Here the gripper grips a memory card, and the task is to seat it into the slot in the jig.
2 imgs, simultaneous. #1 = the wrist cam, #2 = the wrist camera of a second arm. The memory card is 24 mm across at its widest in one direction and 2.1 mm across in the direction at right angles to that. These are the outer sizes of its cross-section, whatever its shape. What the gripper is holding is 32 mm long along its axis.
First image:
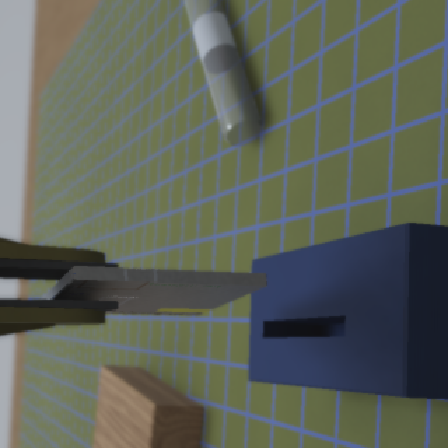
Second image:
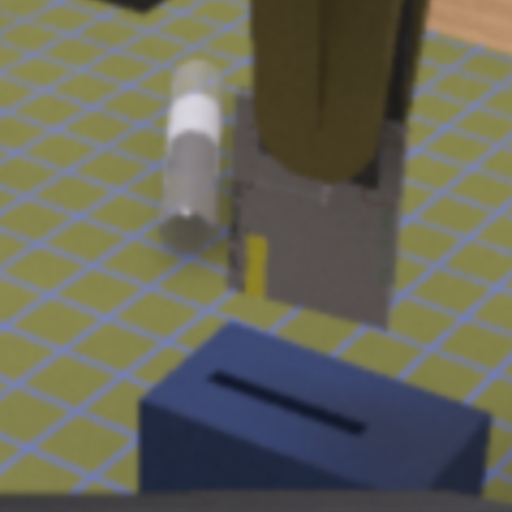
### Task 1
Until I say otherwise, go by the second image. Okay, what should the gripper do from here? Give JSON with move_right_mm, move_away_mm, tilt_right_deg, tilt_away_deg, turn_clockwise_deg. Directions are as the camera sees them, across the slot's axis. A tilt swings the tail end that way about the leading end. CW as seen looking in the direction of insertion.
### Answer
{"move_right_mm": -2.2, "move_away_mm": -4.3, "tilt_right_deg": 0, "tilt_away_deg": 3, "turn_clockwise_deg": 9}
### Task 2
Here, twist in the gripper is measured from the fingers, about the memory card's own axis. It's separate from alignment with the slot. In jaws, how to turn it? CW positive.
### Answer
+9°
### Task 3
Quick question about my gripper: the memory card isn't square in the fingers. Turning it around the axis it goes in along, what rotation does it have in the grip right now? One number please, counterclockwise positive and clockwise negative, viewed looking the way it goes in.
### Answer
9°
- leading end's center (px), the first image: x=230, y=296
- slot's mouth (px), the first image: x=299, y=328
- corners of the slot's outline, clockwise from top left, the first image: x=263, y=320, x=345, y=315, x=345, y=336, x=262, y=338
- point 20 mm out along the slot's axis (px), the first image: x=195, y=321
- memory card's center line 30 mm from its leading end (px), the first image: x=65, y=291
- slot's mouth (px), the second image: x=286, y=402
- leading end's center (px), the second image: x=307, y=306
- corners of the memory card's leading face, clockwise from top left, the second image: x=231, y=282, x=390, y=323, x=385, y=331, x=226, y=289
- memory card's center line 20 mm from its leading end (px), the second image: x=316, y=186
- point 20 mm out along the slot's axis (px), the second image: x=293, y=283
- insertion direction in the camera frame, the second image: [-0.06, 0.85, 0.52]
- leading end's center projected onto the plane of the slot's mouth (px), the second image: x=302, y=386
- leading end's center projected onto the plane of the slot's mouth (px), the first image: x=300, y=301
